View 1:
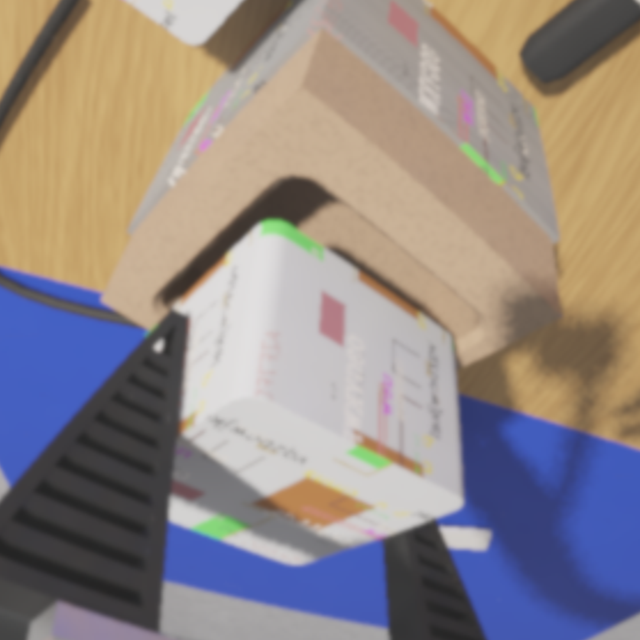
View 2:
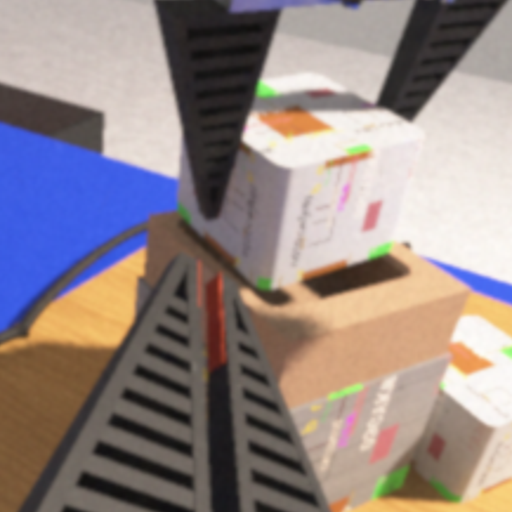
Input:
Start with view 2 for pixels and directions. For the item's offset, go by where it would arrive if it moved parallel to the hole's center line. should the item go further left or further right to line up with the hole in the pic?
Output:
further right

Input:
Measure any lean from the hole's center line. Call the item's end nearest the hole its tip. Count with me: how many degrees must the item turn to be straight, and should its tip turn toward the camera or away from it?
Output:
5 degrees, toward the camera.

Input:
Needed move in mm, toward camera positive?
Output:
5.0 mm

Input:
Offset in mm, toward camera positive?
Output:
-5.0 mm
